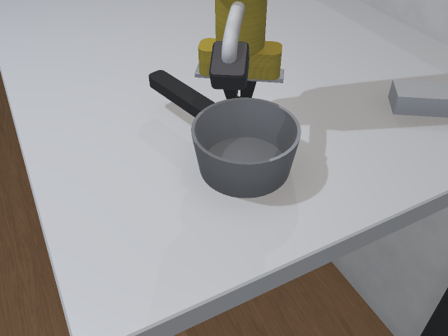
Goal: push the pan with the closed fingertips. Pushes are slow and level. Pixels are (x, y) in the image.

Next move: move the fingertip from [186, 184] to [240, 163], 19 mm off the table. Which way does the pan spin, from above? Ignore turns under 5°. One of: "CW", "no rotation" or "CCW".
CCW
